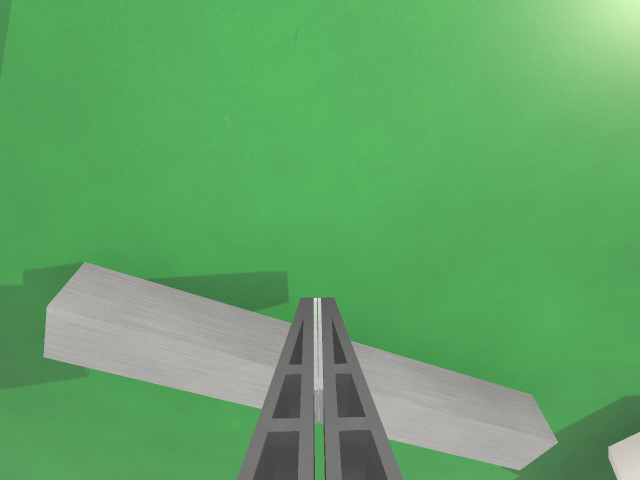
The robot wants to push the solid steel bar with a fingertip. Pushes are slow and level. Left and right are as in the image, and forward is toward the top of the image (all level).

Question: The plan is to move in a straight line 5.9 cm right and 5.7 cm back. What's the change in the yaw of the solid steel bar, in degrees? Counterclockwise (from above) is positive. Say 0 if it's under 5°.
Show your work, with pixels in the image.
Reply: The push goes from (317, 314) to (479, 427).
In the image, it goes mostly right.
The center of mass is at (329, 379). Projected to the push's height, it's at (329, 391).
The push's line passes above the center of mass.
Pushing right, above the center of mass, turns it clockwise.
Answer: -9

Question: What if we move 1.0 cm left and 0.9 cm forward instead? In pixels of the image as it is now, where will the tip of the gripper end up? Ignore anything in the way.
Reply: (281, 289)
